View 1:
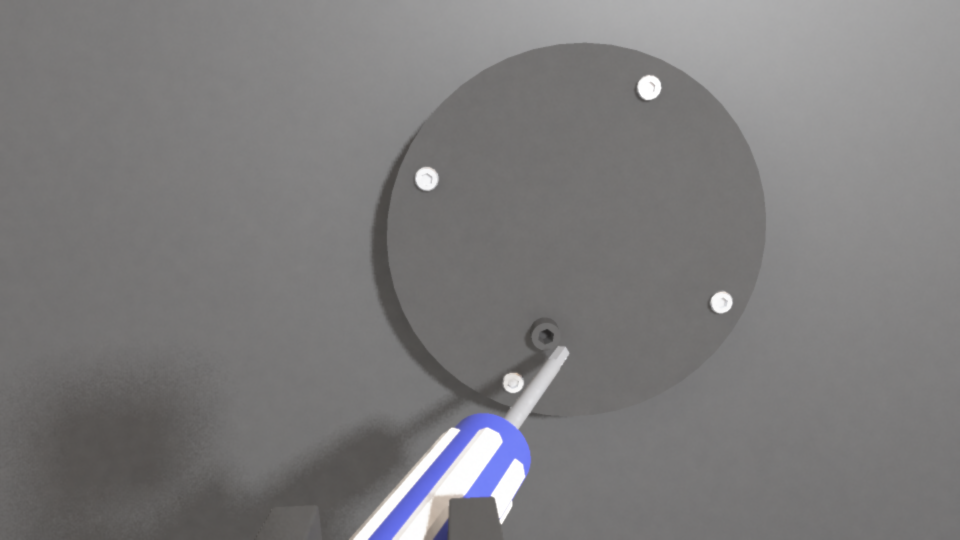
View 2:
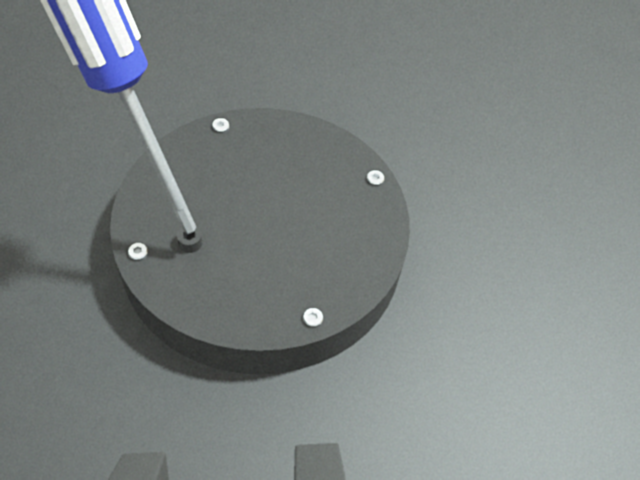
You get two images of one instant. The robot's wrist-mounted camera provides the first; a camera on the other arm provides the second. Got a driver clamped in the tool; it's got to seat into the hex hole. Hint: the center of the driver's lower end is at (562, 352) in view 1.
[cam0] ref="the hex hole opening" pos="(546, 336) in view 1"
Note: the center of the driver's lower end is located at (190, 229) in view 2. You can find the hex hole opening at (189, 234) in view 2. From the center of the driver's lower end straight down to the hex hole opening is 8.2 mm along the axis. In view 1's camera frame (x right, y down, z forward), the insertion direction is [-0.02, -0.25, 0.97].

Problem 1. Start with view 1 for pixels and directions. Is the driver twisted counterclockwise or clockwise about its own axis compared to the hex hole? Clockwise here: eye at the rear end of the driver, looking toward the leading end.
clockwise

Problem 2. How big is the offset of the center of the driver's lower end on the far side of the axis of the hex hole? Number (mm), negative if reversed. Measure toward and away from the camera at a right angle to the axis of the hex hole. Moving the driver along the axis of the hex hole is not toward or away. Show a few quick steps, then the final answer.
View 1: leading end at (562, 352), hex hole at (546, 336)
View 2: leading end at (190, 229), hex hole at (189, 234)
Let g be the gap along the axis, d the offset away from view 1's camera, and s the offset to the right in view 1
s ≈ 2.8 mm
In view 1 it looks 5.3 mm out along the axis: 0.34 g + 0.94 d - 0.02 s = 5.3
In view 2 it looks 1.6 mm out along the axis: 0.58 g - 0.65 d - 0.49 s = 1.6
Solving: g = 8.2 mm, d = 2.7 mm
So: 2.7

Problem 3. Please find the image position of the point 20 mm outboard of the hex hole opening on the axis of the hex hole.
(554, 362)

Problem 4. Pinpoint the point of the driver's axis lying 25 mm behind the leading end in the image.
(535, 388)

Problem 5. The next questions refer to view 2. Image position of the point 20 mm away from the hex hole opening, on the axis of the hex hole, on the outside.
(183, 198)

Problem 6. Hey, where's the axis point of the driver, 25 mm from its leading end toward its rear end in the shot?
(161, 168)

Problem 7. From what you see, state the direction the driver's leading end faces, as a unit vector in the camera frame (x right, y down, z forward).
[0.22, 0.73, 0.65]

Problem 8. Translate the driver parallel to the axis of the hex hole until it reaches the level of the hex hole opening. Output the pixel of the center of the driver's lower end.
(192, 243)

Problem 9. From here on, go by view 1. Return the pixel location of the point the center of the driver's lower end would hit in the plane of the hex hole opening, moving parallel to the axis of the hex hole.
(558, 342)

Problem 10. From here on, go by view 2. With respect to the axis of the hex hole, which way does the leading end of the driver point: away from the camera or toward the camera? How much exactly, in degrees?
17° toward

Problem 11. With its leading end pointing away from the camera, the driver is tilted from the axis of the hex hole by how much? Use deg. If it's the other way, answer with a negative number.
-17
